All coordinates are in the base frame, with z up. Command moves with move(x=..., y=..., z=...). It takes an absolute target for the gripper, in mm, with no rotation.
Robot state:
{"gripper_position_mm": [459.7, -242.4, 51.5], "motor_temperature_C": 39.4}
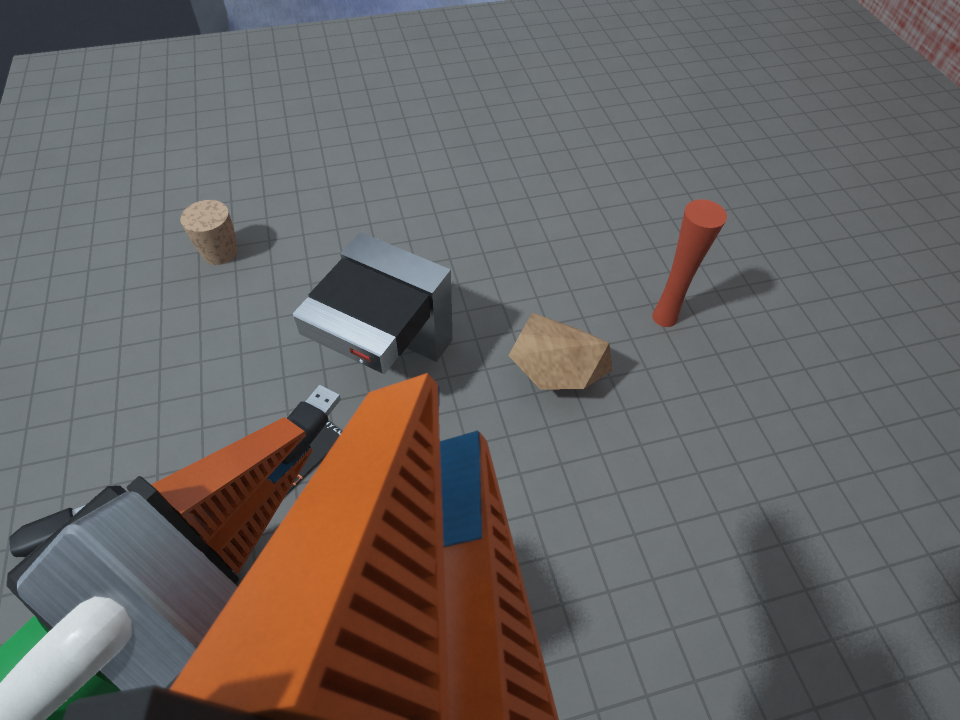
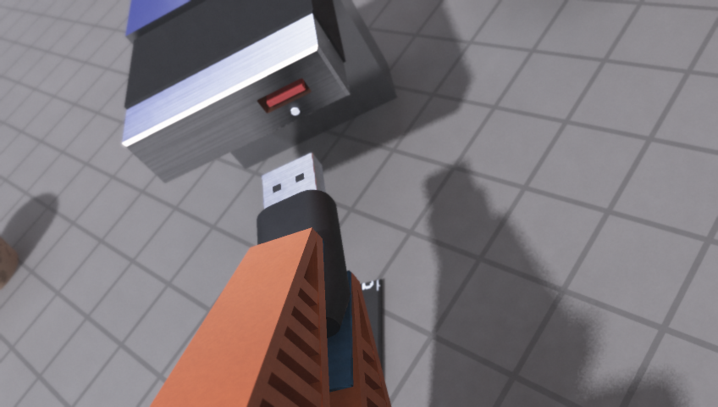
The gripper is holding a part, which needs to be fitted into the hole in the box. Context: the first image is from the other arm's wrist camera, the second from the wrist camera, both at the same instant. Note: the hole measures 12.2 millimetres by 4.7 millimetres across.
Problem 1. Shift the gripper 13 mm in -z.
move(x=459.7, y=-242.4, z=38.5)

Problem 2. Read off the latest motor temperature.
39.4 C
